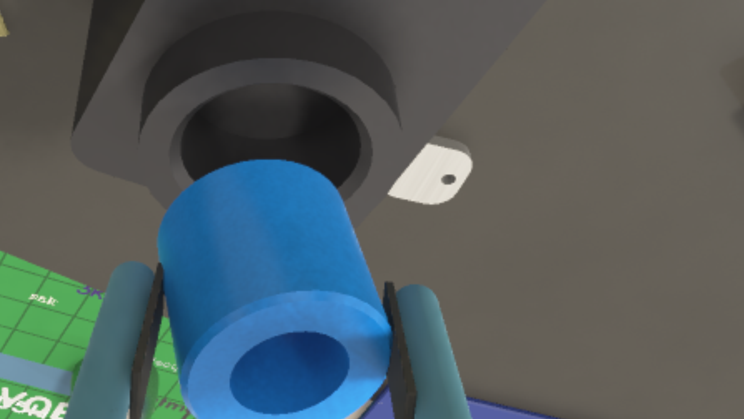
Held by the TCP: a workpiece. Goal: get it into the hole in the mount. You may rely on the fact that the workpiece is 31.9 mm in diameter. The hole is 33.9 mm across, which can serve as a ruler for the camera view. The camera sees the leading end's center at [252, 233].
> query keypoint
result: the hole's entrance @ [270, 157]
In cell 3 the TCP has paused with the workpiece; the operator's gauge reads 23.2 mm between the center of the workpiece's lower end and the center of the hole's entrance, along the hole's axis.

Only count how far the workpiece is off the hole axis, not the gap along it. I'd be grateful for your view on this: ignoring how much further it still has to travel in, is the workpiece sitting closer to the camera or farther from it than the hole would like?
closer

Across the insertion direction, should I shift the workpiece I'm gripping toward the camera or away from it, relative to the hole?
I should shift it away from the camera.

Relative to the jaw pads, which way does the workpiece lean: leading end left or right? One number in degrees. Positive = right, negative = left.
-14

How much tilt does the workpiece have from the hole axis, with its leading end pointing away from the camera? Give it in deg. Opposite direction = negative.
6

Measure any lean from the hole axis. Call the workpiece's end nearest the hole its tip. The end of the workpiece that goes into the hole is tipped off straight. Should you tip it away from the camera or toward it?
toward

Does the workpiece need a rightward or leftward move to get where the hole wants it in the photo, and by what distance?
Rightward, 3.6 mm

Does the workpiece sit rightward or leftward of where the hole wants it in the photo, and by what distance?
Leftward, 3.6 mm
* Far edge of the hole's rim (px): [272, 217]
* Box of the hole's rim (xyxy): [180, 91, 361, 217]
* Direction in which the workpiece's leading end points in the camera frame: [-0.18, -0.53, 0.83]
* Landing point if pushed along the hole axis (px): [250, 134]
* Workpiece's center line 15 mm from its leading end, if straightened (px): [253, 309]
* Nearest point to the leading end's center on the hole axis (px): [274, 257]
